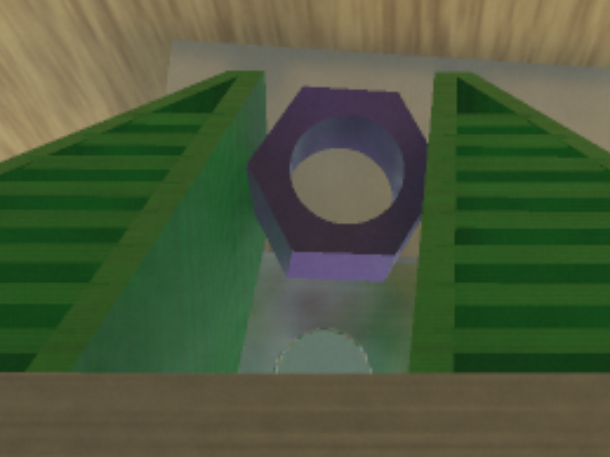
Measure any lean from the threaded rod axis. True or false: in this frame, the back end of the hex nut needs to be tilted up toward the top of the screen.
False

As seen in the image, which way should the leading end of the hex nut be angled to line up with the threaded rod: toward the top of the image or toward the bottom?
top

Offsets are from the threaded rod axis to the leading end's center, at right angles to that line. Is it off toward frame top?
Yes
